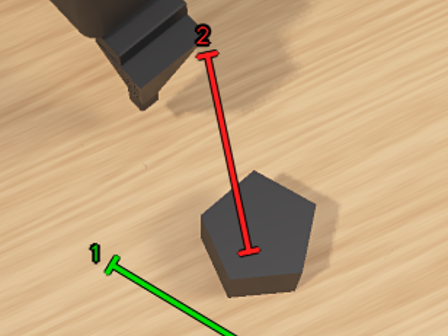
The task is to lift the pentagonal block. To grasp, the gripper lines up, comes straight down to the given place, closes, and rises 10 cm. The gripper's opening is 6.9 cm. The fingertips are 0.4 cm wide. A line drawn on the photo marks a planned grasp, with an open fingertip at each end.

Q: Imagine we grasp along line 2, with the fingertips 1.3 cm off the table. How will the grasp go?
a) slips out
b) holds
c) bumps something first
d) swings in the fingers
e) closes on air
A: c
